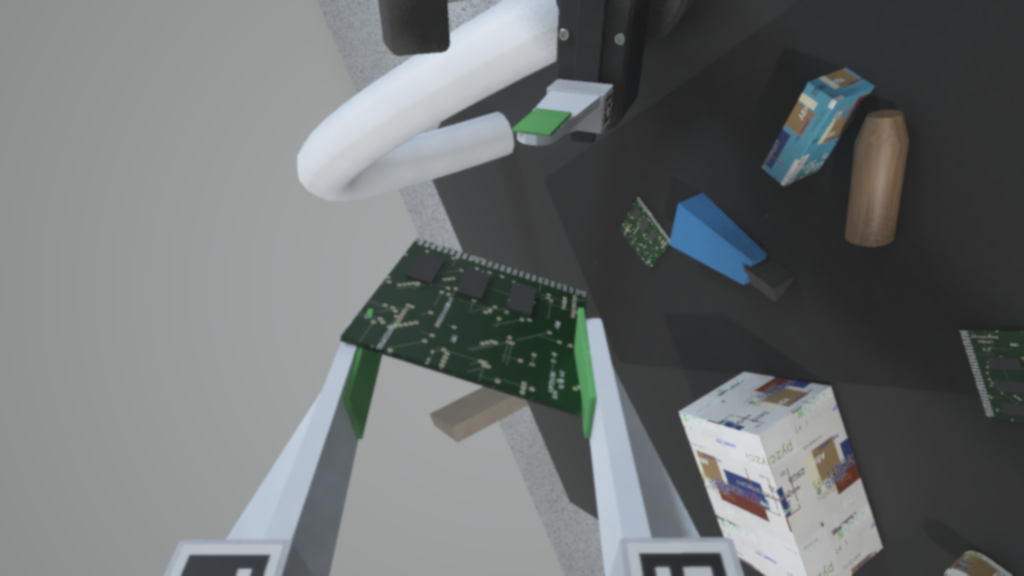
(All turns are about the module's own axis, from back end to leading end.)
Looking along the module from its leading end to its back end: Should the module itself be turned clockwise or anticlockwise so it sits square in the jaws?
clockwise
